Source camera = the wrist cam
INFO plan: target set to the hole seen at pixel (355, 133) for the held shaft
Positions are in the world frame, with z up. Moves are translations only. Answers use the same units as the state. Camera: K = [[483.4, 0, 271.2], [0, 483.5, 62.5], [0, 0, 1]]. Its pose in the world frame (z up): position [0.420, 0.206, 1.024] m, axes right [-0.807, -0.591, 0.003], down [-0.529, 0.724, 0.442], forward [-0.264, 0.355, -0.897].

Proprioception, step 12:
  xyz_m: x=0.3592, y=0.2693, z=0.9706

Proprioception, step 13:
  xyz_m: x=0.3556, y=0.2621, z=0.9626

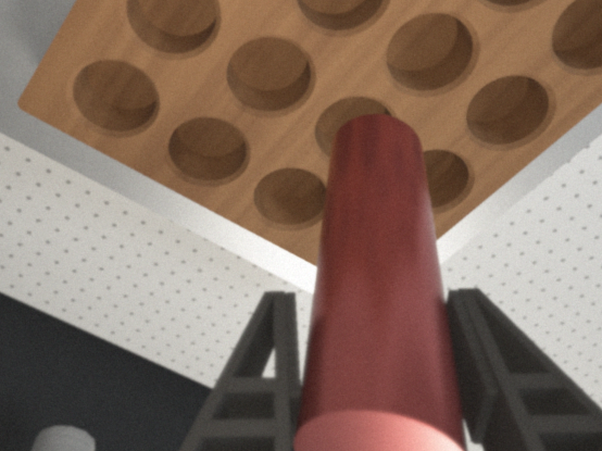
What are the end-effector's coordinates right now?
x=0.3556, y=0.2621, z=0.9626

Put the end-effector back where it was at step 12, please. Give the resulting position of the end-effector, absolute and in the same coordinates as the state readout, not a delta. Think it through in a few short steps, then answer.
Now at x=0.3556, y=0.2621, z=0.9626
Move by x=0.0036, y=0.0072, z=0.0080
x: 0.3556 + 0.0036 = 0.3592
y: 0.2621 + 0.0072 = 0.2693
z: 0.9626 + 0.0080 = 0.9706
So: x=0.3592, y=0.2693, z=0.9706

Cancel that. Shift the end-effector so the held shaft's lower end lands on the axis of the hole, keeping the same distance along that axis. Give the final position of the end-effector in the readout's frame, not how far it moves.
x=0.3478, y=0.2734, z=0.9626

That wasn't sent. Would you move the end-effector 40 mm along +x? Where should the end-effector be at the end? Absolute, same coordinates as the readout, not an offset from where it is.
x=0.3956, y=0.2621, z=0.9626
